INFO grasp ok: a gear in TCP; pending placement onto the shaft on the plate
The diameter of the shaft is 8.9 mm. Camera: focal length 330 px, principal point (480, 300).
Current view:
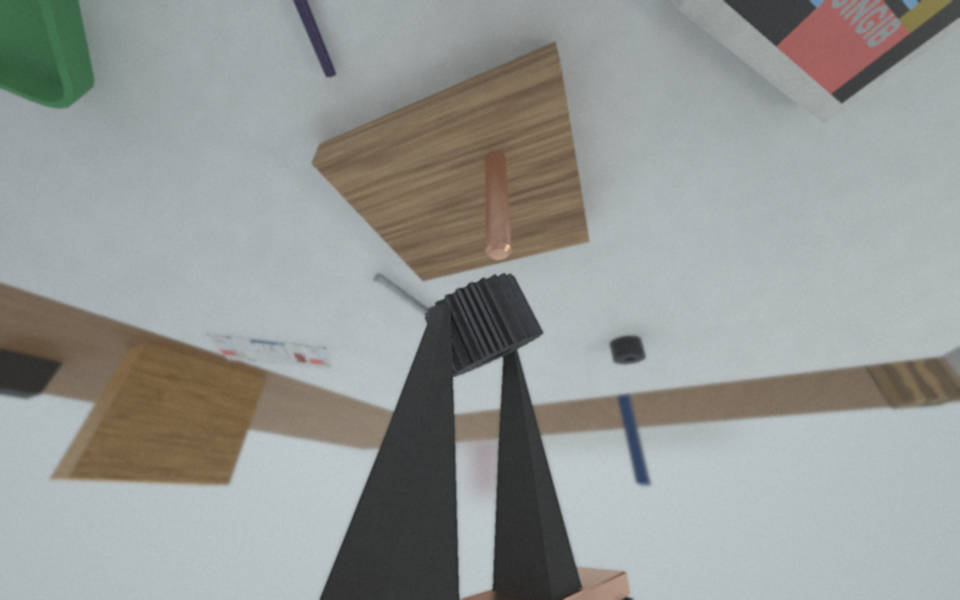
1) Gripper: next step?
Tilt the gear's rear end 24 degrees to the left and 16 degrees nearer to the camera, pivoting on its leading end. Move the gear 0.0092 m to the right and 0.0011 m further from the camera. Then guide it straight on.

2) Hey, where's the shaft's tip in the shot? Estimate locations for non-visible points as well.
(498, 254)

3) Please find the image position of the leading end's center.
(470, 298)

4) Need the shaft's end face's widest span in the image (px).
17 px

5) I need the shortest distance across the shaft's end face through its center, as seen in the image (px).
11 px

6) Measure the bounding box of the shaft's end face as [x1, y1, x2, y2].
[489, 248, 507, 259]

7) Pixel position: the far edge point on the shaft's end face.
(498, 259)

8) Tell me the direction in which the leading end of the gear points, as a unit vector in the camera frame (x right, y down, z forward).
[-0.42, -0.87, 0.25]

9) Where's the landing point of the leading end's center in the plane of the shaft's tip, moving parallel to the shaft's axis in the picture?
(471, 252)

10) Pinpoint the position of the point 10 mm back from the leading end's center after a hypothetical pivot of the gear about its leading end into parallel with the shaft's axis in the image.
(469, 327)
